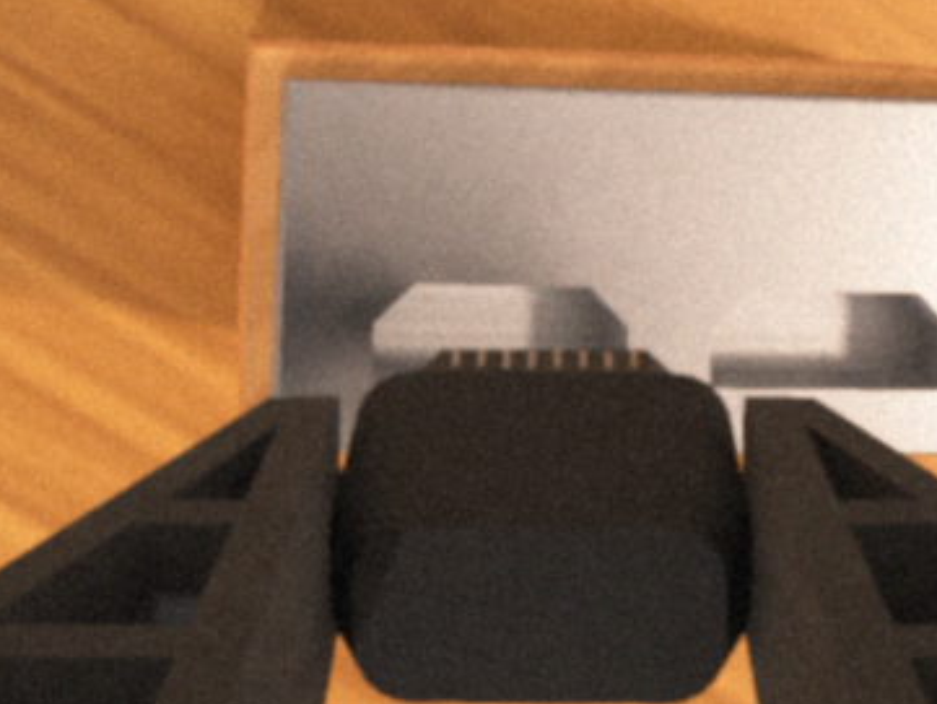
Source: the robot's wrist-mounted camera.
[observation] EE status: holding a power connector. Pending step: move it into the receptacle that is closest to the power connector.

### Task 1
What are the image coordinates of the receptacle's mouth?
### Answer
(501, 336)

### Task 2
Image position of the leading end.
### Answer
(545, 399)

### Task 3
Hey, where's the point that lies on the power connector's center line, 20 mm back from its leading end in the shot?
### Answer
(542, 516)

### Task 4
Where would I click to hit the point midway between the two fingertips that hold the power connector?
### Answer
(541, 502)

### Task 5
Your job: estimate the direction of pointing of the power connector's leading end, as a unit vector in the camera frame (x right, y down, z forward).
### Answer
[0.01, -0.20, 0.98]

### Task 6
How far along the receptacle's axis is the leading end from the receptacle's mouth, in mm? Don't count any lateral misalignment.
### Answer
Unclear when looking along the axis: about 16 to 35 mm. A look from the side would settle it.

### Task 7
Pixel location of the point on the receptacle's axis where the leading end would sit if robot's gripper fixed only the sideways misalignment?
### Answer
(545, 388)

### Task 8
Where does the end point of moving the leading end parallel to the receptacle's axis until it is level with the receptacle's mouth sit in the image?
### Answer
(501, 346)

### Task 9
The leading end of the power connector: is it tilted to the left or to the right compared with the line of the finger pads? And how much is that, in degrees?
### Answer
1 degree right

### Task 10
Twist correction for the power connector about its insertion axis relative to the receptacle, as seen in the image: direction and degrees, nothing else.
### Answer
clockwise 3°

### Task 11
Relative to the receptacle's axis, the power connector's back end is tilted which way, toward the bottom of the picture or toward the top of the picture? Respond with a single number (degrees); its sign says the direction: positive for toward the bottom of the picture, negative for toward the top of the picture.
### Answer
+12

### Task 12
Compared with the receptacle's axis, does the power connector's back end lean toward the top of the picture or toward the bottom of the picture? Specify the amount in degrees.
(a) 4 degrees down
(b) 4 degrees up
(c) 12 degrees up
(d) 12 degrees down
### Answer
d

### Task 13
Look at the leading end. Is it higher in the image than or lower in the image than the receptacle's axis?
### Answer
lower

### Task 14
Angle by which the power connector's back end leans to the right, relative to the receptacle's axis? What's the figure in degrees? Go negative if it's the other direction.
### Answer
-9

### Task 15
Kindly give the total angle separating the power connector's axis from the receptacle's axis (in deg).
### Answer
15
